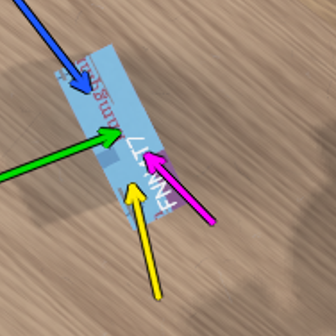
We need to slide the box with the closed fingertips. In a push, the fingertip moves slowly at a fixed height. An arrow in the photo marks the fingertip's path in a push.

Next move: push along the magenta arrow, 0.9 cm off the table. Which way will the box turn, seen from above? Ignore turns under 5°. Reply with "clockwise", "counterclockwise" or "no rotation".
no rotation
